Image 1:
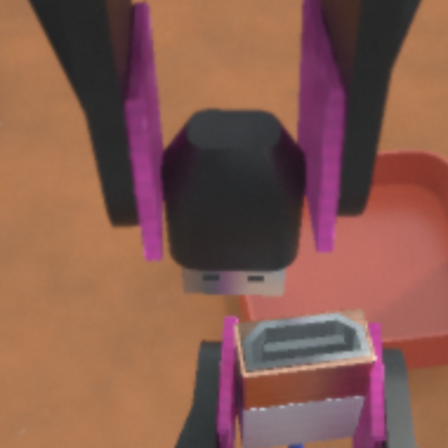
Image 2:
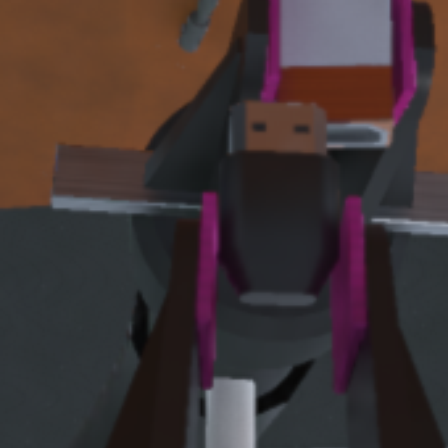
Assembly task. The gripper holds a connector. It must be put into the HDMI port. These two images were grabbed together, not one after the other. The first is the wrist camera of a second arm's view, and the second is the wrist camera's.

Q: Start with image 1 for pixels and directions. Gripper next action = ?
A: Turn the connector 9° counterclockwise, as seen from its tail end. Shift the connector 10.2 mm right and 8.6 mm closer to the camera. Then slide it straight in.
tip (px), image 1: (233, 282)
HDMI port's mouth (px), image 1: (304, 340)
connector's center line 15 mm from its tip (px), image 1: (233, 213)
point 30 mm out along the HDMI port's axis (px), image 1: (323, 185)
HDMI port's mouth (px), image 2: (333, 135)
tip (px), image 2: (278, 108)
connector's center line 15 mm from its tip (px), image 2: (278, 203)
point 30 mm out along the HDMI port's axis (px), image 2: (335, 319)
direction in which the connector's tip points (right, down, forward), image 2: [0.02, -0.94, 0.33]
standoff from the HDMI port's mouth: 0.8 mm
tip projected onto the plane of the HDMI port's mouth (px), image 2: (278, 103)
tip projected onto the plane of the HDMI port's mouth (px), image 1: (233, 286)
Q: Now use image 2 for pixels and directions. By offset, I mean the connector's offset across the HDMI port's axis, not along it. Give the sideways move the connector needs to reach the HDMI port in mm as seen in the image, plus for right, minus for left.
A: +8.4 mm
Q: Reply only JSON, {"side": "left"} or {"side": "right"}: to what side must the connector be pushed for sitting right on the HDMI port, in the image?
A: {"side": "right"}
